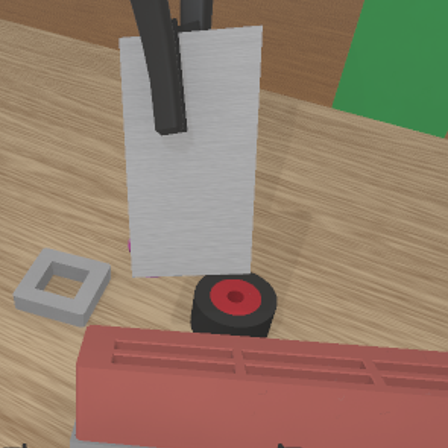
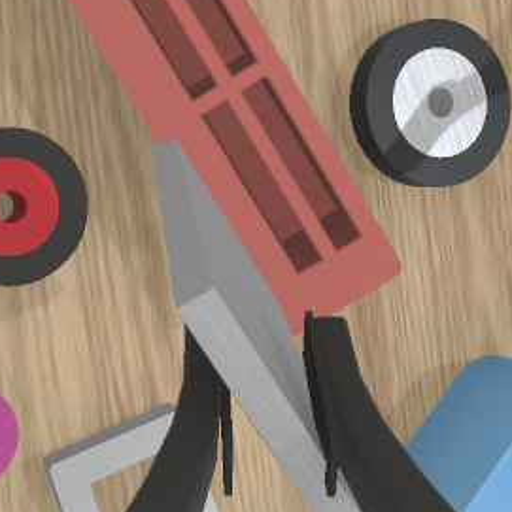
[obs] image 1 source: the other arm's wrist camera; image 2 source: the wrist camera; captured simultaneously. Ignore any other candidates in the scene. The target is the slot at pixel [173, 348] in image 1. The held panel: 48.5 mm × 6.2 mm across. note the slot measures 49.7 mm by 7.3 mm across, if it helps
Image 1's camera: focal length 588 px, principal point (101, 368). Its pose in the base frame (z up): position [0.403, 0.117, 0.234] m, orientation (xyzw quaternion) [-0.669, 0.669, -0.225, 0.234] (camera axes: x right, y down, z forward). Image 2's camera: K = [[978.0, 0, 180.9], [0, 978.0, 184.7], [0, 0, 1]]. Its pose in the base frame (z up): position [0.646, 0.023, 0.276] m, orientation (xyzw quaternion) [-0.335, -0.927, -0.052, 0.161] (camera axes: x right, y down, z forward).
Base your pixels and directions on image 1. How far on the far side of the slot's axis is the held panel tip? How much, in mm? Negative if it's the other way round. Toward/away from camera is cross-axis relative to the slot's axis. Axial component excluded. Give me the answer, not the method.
14
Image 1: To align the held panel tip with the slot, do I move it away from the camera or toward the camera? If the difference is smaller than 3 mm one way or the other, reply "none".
Toward
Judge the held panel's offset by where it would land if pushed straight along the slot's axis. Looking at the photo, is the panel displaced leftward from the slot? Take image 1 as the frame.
No
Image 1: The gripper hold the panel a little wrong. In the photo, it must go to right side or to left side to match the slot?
Left side
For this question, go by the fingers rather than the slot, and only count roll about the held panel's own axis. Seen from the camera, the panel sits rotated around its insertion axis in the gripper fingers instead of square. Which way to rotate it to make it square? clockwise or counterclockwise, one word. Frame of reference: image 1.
clockwise
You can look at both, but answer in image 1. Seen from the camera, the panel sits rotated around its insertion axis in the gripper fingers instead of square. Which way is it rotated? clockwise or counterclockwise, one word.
counterclockwise
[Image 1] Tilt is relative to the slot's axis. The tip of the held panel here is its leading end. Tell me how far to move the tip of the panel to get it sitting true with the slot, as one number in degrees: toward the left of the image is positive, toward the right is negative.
6°
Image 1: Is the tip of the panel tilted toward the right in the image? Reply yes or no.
yes
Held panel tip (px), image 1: (190, 273)
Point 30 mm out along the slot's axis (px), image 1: (180, 283)
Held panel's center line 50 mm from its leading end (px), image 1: (189, 147)
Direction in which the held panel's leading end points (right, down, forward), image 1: [0.08, 0.87, 0.49]
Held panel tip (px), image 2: (217, 228)
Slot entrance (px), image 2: (262, 189)
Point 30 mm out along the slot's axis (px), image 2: (276, 214)
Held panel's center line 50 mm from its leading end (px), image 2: (245, 318)
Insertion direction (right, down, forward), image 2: [-0.02, -0.19, 0.98]
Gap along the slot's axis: 29 mm
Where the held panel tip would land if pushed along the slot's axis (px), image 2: (210, 202)
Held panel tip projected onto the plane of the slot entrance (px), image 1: (183, 335)
